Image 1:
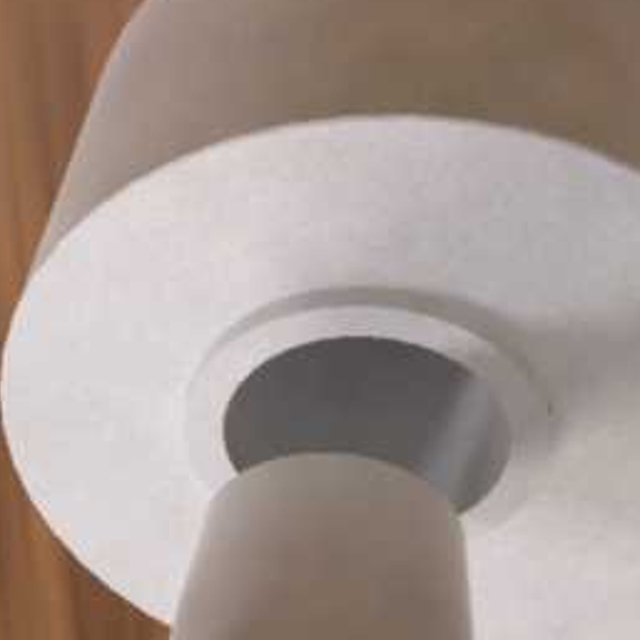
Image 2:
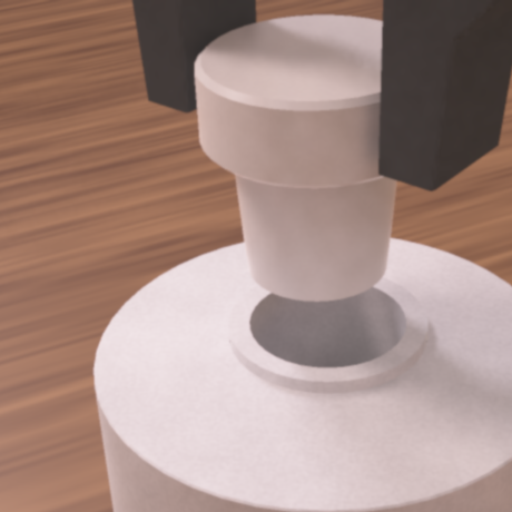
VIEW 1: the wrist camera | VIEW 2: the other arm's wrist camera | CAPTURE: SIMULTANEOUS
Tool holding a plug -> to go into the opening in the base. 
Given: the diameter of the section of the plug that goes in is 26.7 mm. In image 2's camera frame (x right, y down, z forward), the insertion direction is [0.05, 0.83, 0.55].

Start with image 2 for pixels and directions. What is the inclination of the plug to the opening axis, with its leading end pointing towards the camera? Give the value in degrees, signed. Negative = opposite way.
0
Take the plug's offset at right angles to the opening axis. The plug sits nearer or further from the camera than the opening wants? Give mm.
Further, 1.7 mm.
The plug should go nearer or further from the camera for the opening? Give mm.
Nearer, 1.7 mm.
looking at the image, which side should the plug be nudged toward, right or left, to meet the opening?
right
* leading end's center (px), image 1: x=333, y=544
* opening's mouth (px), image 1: x=366, y=440
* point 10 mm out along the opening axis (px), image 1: x=359, y=531
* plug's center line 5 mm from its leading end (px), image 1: x=328, y=595
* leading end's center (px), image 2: x=317, y=262
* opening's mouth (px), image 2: x=327, y=320
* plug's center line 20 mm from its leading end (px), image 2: x=316, y=158
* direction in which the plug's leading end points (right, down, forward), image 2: [0.05, 0.83, 0.55]
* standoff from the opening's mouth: 11.0 mm
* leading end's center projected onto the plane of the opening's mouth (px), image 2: x=317, y=315
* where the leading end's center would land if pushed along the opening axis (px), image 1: x=342, y=443
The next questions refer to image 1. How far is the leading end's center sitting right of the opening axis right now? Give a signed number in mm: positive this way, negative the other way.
-2.3
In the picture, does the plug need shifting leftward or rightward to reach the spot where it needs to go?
It needs shifting rightward.
